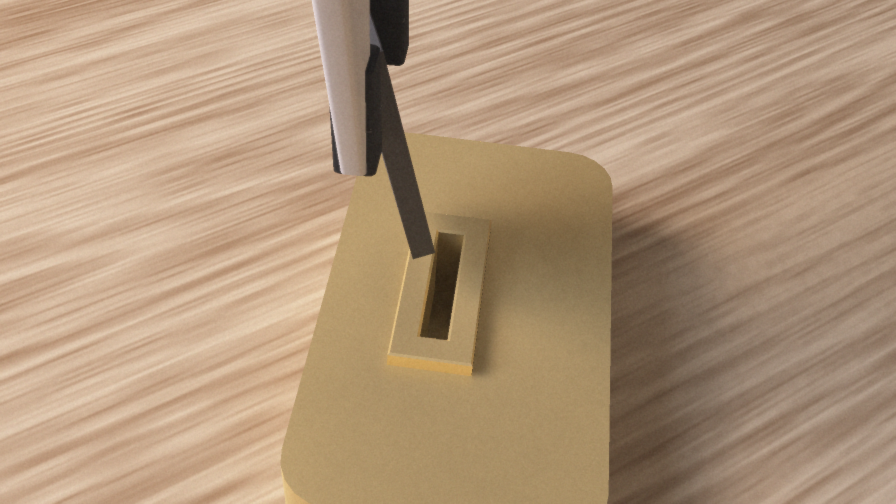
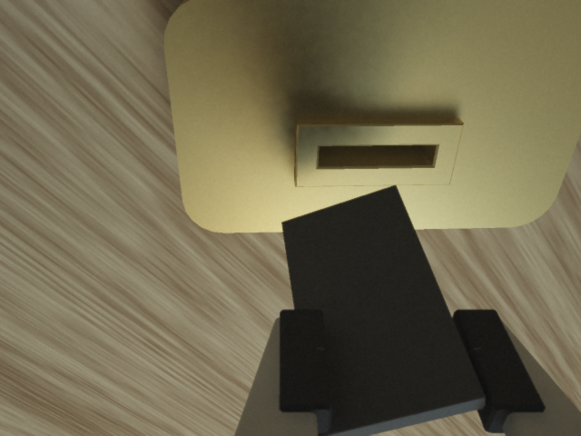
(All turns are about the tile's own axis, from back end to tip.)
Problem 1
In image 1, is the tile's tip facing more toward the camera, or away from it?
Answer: away
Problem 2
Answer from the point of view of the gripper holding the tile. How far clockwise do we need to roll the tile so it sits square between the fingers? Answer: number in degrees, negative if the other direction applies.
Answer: +19
